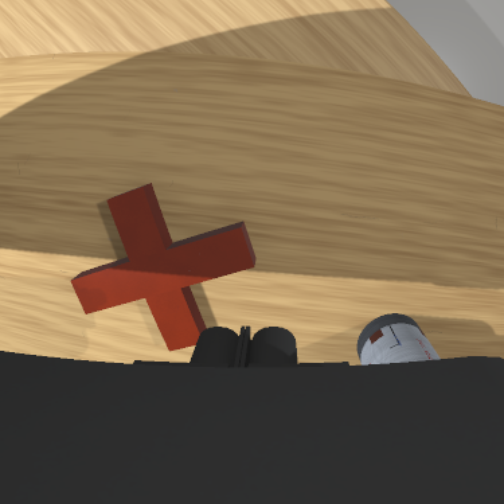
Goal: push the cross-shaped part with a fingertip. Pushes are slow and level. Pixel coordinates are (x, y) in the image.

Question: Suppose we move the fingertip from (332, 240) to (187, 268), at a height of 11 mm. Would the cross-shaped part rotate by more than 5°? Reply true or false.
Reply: false
